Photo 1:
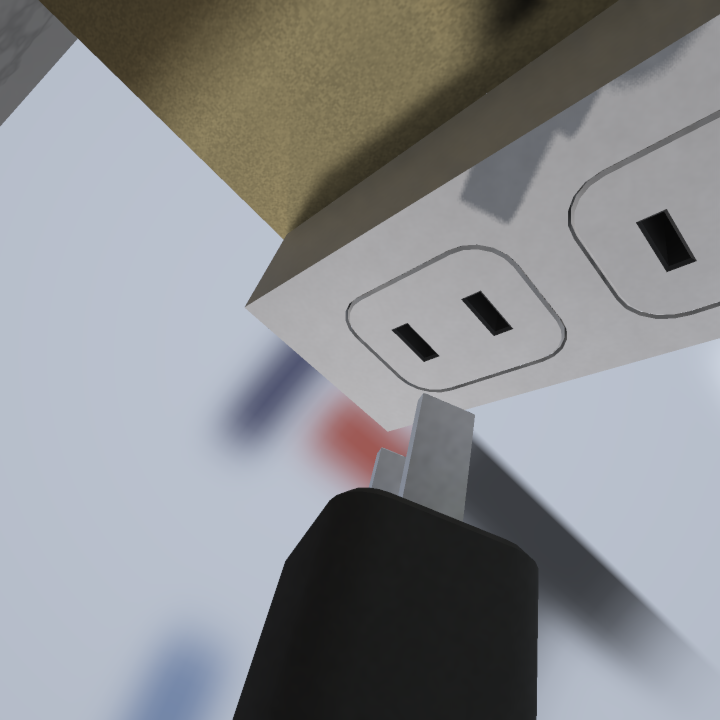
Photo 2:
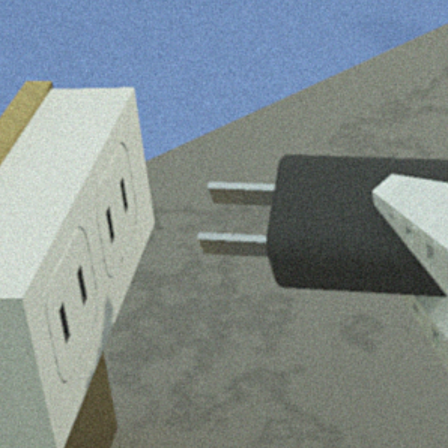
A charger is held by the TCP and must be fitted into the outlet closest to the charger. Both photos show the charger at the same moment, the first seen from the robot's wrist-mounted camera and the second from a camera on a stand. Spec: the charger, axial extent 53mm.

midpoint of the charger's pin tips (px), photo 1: (423, 432)
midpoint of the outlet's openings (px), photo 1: (449, 329)
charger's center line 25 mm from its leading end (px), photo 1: (380, 654)
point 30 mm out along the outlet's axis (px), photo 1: (404, 521)
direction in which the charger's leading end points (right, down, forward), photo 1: [0.23, -0.70, 0.67]
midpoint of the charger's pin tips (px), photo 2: (205, 217)
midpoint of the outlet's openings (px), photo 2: (117, 209)
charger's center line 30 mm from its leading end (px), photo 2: (344, 224)
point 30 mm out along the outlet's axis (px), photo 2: (254, 209)
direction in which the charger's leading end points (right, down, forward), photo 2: [-0.98, -0.05, 0.21]
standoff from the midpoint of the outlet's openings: 1.9 cm
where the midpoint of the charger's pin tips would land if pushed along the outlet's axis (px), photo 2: (117, 217)
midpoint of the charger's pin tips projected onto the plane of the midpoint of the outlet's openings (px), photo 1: (449, 320)
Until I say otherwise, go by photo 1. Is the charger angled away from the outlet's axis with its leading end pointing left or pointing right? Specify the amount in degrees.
left, 2°
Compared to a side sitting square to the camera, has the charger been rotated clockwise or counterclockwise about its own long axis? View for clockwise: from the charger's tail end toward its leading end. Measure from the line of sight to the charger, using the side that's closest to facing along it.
clockwise
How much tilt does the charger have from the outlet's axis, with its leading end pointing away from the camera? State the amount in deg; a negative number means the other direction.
3
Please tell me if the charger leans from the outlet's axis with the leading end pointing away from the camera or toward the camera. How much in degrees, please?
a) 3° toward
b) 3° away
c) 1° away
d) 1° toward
b
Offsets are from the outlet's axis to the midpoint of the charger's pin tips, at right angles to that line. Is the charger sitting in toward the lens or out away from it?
in
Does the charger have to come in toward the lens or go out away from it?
out
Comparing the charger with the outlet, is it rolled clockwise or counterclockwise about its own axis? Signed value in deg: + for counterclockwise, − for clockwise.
28
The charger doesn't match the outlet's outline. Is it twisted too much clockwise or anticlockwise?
anticlockwise
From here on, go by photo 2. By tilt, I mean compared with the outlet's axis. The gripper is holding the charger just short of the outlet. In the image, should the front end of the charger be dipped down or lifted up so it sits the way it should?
down
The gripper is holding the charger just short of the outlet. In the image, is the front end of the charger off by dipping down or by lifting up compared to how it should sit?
up
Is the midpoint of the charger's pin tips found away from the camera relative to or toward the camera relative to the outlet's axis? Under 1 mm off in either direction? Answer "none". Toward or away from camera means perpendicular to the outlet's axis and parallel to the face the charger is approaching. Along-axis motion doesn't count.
none
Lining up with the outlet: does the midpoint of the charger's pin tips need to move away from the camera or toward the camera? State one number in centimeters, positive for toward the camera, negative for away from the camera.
0.0
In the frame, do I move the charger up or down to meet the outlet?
up
